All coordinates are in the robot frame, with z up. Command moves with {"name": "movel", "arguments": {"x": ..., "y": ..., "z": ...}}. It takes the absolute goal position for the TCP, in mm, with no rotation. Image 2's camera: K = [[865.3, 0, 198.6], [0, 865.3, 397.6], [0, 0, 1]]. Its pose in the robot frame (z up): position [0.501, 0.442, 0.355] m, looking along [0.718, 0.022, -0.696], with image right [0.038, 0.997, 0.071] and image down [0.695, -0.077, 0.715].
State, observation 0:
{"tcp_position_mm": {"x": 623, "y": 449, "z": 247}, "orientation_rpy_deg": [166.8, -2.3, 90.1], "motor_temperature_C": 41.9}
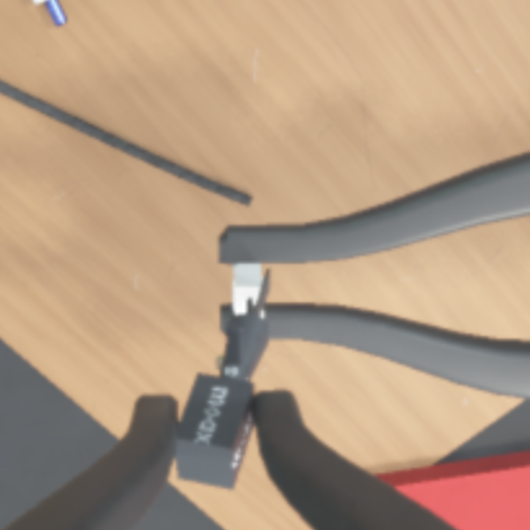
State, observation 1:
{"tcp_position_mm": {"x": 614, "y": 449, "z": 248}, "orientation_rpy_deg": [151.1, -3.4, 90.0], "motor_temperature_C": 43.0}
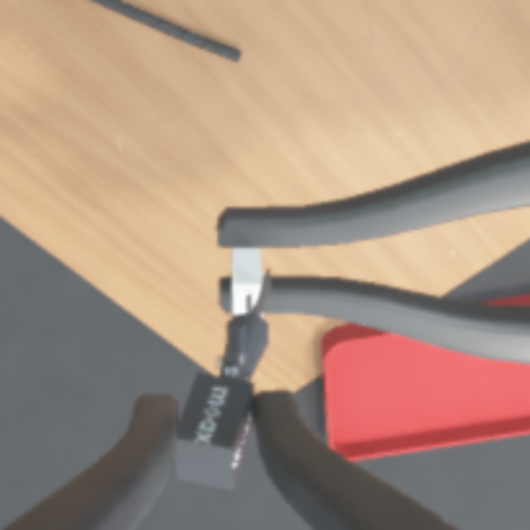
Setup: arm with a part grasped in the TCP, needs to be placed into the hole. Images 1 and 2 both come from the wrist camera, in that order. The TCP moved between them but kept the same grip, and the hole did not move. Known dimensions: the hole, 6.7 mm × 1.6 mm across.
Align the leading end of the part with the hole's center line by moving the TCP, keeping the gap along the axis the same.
{"name": "movel", "arguments": {"x": 622, "y": 445, "z": 248}}
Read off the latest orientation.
[151.1, -3.4, 90.0]
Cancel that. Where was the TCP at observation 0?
{"x": 623, "y": 449, "z": 247}
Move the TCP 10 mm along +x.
{"name": "movel", "arguments": {"x": 624, "y": 449, "z": 248}}
